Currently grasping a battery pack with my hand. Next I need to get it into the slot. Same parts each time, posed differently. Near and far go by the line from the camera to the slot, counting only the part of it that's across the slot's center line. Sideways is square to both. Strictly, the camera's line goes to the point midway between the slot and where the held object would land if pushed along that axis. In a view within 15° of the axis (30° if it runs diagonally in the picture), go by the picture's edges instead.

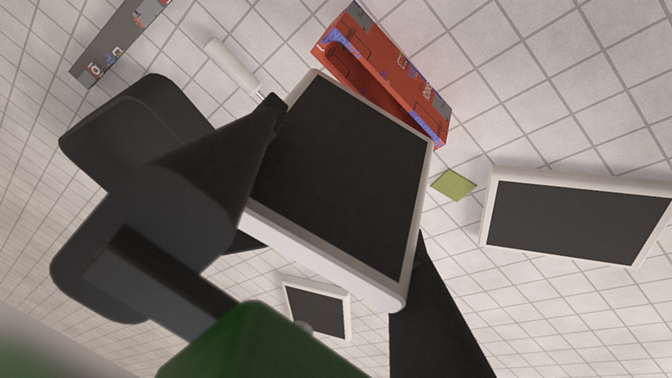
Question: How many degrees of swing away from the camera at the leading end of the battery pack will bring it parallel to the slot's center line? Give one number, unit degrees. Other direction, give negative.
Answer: -7
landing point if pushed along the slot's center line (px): (374, 103)

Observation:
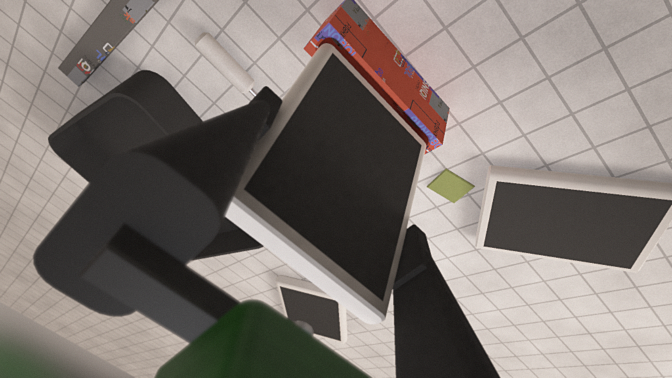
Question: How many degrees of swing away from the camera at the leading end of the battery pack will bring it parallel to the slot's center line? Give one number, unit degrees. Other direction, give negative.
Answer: 0
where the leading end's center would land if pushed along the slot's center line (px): (375, 98)

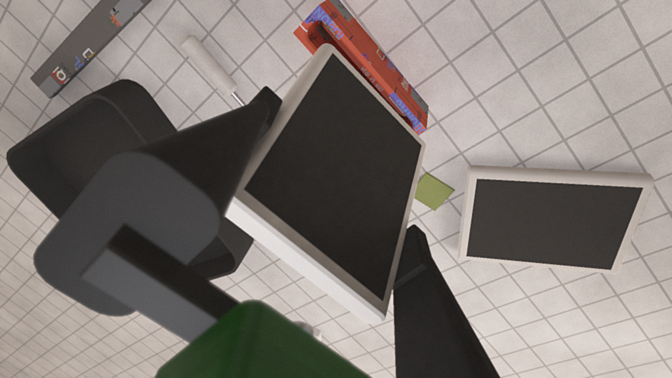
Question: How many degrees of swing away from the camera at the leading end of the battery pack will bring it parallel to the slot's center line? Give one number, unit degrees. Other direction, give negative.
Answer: 13
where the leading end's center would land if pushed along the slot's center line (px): (377, 92)

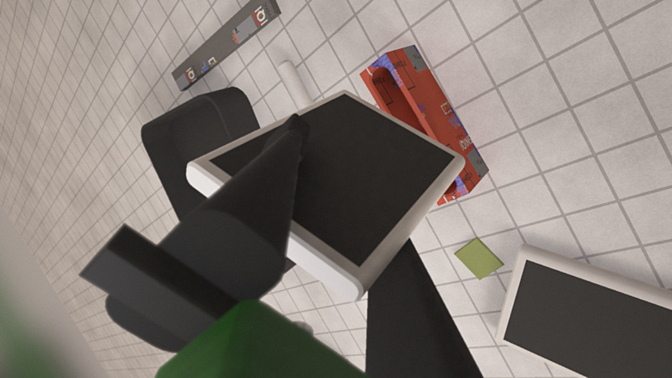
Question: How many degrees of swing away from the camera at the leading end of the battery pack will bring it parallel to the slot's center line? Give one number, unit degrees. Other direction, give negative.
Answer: -1
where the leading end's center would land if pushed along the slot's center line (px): (407, 123)

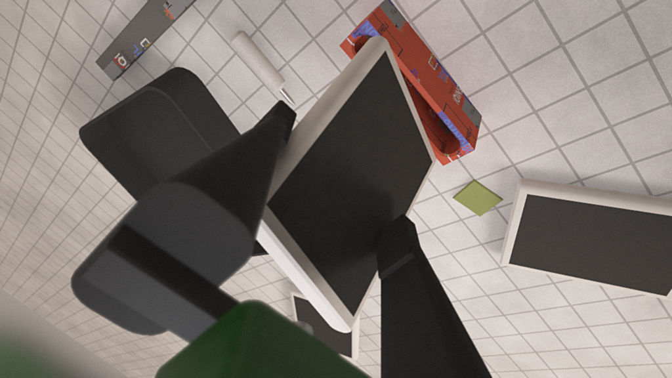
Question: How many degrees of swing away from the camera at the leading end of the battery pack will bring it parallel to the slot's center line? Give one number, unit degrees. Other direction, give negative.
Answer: 11
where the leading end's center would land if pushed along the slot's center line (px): (408, 99)

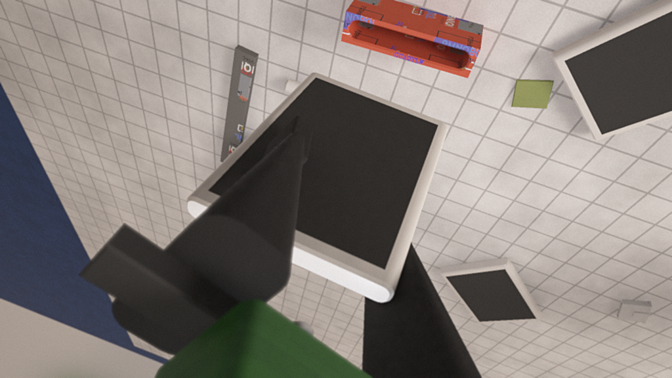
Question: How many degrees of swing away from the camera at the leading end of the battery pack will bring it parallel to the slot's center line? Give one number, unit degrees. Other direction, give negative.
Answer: -3
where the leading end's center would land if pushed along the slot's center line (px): (401, 42)

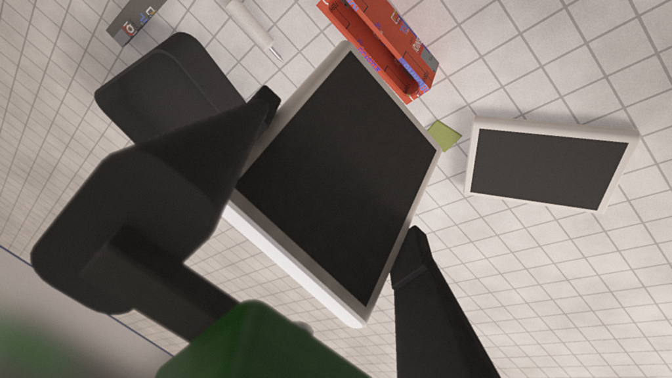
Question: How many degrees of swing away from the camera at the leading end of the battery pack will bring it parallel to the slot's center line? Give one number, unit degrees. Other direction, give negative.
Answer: 4
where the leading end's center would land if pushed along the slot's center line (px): (416, 46)

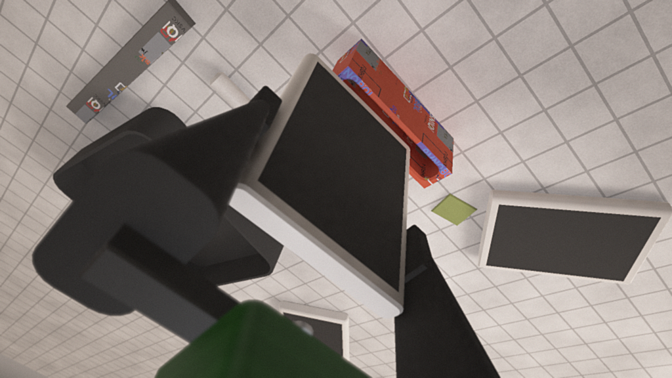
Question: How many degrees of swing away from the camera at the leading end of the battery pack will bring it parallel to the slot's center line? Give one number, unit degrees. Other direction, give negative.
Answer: -4
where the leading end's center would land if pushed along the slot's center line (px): (360, 103)
